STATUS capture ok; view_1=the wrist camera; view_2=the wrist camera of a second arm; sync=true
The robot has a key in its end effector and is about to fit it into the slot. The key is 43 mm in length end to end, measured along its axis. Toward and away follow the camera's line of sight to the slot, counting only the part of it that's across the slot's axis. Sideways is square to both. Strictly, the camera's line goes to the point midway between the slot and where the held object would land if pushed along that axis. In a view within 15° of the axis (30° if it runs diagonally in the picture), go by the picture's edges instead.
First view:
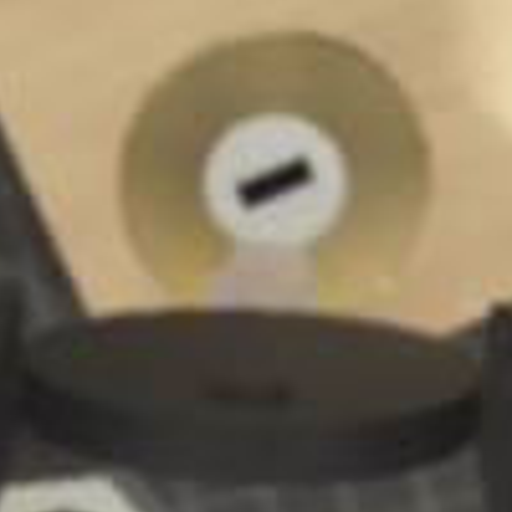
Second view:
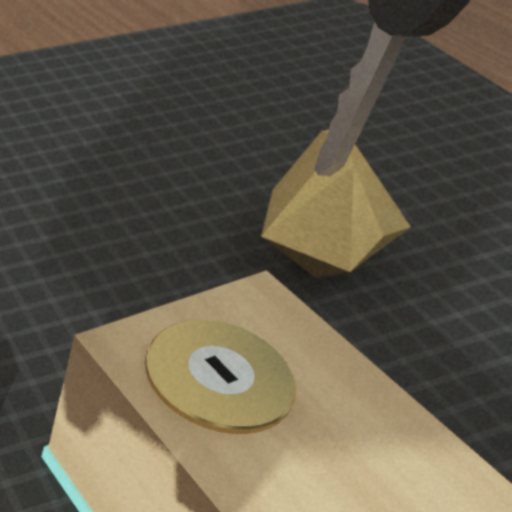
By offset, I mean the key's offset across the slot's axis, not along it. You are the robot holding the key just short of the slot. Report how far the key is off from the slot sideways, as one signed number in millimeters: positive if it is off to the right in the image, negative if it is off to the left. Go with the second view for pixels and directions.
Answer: +1.7 mm

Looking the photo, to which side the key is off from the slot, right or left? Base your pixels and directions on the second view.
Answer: Right

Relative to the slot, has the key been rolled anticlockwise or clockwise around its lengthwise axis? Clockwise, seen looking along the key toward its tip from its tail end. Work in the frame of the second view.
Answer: clockwise

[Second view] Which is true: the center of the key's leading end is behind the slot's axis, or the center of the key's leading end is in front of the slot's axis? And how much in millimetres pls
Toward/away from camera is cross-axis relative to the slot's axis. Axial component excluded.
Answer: 2.2 mm behind

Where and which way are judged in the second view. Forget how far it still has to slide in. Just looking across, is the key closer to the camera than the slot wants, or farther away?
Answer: farther away

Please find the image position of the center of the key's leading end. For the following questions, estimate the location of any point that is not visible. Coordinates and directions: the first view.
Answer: (259, 253)

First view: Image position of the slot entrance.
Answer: (275, 182)

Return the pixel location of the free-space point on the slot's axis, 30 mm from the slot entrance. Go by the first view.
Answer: (274, 253)

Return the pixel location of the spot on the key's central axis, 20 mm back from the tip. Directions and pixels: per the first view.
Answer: (254, 327)

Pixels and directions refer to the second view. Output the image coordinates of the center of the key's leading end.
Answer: (322, 172)

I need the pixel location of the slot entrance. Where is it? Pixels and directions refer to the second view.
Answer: (221, 369)

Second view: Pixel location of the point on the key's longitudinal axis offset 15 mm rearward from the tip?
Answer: (367, 75)

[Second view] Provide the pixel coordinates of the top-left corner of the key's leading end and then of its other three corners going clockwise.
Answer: (314, 168), (326, 169), (330, 176), (318, 175)

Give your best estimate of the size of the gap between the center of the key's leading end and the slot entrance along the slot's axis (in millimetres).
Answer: 42.2

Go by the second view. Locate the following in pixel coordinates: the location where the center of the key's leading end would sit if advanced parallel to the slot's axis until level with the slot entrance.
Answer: (233, 365)

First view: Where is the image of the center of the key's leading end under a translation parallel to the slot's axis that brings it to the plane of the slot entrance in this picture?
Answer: (264, 154)
